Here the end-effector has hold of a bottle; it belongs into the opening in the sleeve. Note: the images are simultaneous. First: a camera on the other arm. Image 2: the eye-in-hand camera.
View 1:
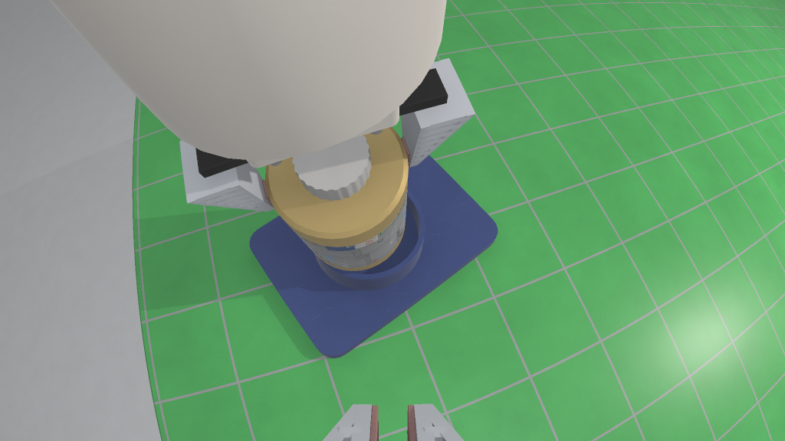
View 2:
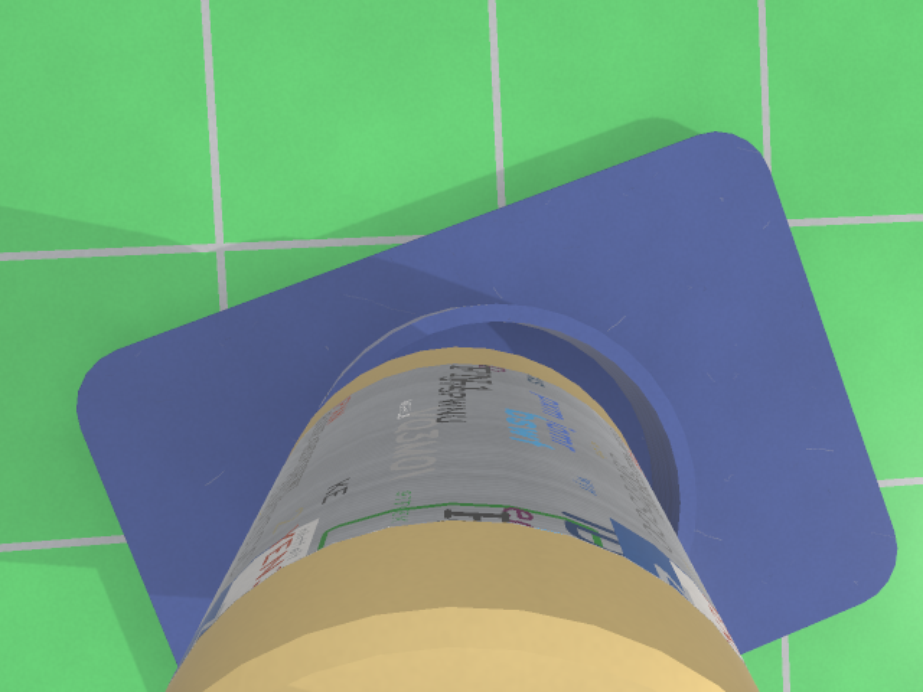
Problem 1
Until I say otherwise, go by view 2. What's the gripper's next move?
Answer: Tilt the bottle's back end 6 degrees right and 11 degrees up in the image, pivoting on its leading end. Move the bottle 7.4 mm right. Then guide it straight in.
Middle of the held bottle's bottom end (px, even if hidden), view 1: [354, 221]
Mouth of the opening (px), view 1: [366, 223]
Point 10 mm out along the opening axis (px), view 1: [366, 216]
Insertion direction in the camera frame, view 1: [-0.02, 0.48, 0.88]
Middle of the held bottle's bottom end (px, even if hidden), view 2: [461, 520]
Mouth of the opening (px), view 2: [498, 508]
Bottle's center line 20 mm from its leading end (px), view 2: [461, 577]
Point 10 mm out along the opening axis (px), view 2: [506, 521]
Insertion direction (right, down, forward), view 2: [-0.10, -0.04, 0.99]
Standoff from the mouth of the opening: 7.7 mm
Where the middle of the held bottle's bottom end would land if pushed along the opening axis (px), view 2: [457, 510]
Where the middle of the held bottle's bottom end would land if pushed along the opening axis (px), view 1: [355, 227]

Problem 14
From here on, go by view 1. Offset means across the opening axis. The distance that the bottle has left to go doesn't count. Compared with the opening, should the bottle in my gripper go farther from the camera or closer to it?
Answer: It should go farther from the camera.
